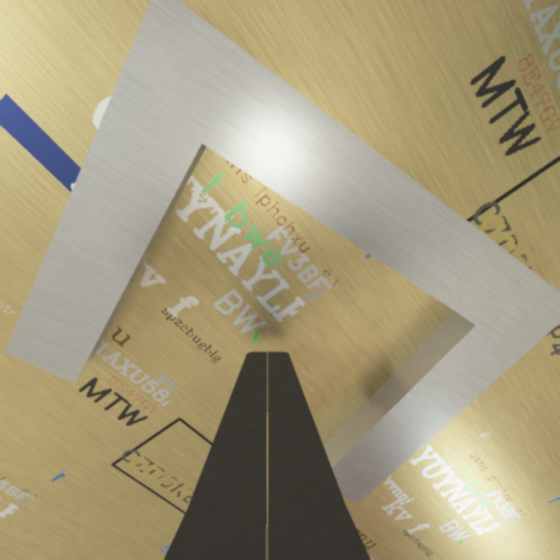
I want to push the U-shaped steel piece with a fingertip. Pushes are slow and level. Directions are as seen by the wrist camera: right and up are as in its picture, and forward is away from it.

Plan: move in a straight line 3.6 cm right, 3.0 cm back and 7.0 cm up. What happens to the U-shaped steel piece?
It slides along with almost no turn.

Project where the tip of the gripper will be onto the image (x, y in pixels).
(413, 94)
